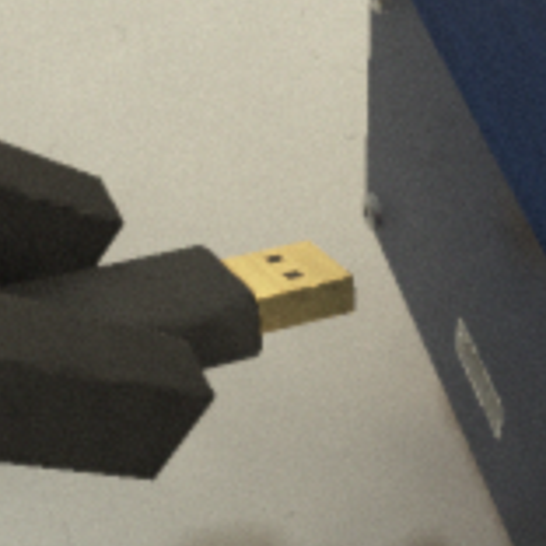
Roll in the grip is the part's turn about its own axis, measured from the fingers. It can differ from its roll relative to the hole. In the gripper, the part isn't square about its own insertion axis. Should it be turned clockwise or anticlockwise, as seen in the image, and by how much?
clockwise, 20°
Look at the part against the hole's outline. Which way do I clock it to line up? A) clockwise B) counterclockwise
A
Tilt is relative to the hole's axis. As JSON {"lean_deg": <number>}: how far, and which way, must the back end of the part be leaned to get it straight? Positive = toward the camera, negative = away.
{"lean_deg": -10}
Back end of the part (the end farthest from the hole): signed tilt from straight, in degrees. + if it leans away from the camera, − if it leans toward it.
-10°
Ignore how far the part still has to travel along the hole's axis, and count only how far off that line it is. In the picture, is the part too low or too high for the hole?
It's too high in the picture.
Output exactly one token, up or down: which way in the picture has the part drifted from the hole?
up
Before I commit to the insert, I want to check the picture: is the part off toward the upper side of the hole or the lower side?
It's off toward the upper side in the picture.
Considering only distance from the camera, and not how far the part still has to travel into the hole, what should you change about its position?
Move it closer to the camera
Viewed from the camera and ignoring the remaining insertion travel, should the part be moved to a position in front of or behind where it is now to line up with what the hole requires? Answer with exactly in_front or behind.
in_front
